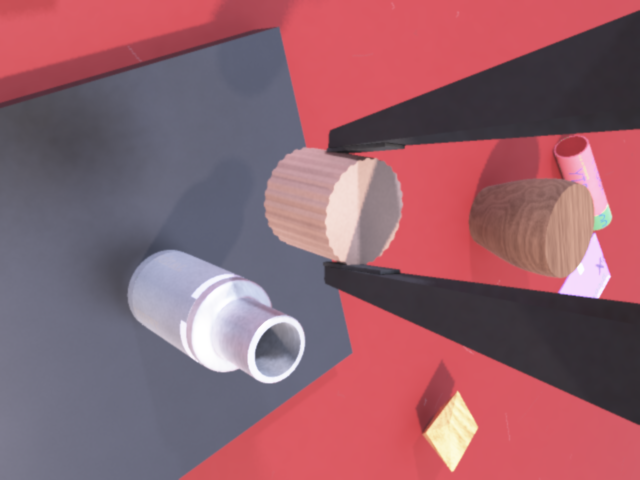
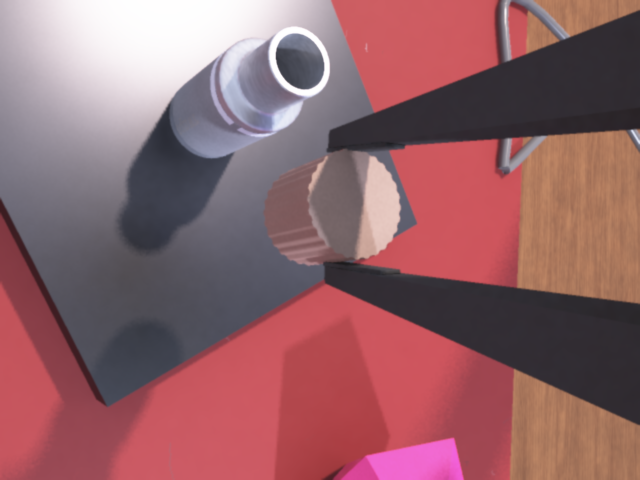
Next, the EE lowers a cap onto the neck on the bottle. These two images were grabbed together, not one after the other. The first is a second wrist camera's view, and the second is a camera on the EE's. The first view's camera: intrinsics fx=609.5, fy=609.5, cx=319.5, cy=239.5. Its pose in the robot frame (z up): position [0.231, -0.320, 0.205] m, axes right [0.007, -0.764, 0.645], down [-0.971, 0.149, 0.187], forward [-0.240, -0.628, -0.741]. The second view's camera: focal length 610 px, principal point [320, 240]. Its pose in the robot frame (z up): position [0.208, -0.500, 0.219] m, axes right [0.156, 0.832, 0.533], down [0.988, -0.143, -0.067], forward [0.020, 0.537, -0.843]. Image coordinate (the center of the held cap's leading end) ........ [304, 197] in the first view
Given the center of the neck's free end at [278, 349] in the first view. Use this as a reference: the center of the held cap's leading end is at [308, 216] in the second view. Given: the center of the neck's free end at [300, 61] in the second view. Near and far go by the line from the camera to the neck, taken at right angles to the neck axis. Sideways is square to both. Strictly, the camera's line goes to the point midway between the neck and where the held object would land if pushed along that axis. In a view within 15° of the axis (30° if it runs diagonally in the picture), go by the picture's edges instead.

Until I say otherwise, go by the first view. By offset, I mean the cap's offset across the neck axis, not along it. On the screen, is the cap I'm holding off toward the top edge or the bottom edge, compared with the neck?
top
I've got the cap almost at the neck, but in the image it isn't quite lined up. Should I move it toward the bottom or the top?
bottom
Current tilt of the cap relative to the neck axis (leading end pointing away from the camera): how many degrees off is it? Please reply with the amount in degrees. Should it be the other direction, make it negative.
-2
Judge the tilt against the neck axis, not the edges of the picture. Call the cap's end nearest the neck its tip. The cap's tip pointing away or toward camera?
toward
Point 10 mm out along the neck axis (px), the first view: [301, 362]
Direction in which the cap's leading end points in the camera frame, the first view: [-0.66, -0.21, 0.72]
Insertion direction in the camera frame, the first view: [-0.65, -0.19, 0.74]
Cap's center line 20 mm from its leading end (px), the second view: [350, 205]
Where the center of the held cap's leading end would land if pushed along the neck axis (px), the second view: [303, 217]
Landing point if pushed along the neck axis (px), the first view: [298, 195]
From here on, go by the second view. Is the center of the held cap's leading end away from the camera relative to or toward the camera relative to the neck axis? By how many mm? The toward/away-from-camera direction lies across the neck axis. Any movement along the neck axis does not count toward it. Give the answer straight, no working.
Toward, 17.7 mm
